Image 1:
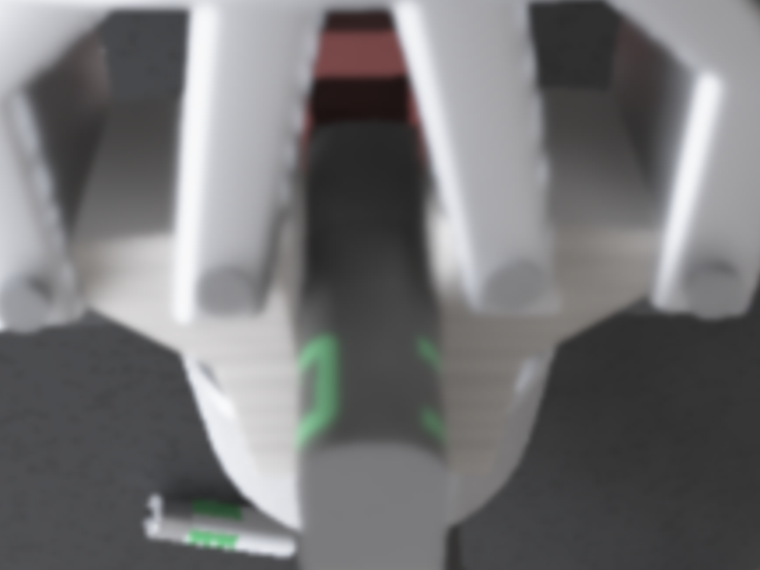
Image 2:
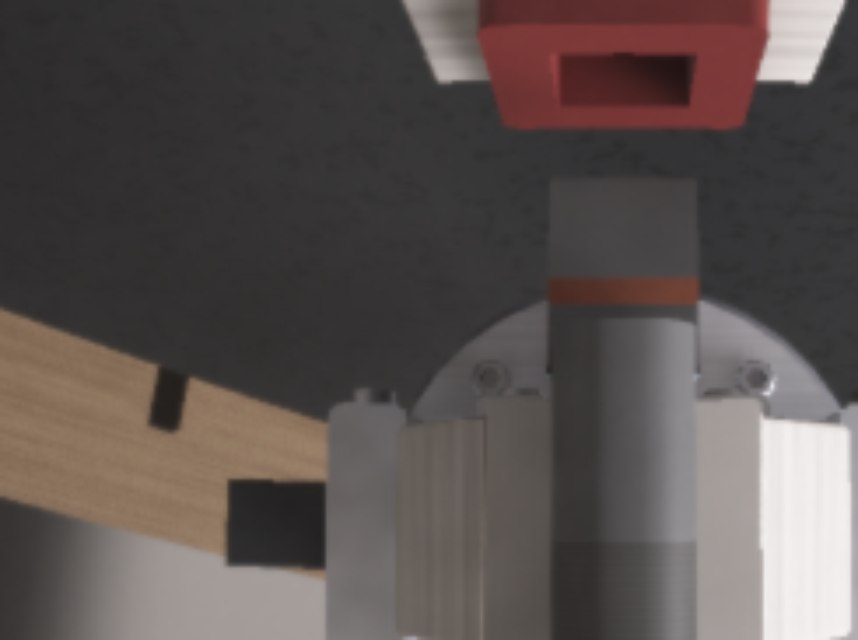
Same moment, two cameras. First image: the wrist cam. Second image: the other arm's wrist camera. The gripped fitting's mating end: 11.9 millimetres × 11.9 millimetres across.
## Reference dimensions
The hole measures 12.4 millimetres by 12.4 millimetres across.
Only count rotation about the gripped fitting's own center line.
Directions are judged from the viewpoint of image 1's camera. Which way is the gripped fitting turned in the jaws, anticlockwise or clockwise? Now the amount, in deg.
0.0 degrees
